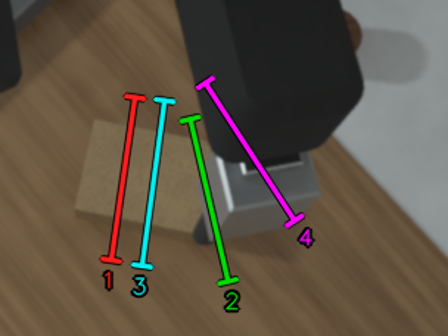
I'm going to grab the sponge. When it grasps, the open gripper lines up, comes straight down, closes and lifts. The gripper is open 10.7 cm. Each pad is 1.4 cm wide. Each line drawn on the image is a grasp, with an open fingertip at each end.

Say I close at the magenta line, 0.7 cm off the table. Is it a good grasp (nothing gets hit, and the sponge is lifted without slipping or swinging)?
No
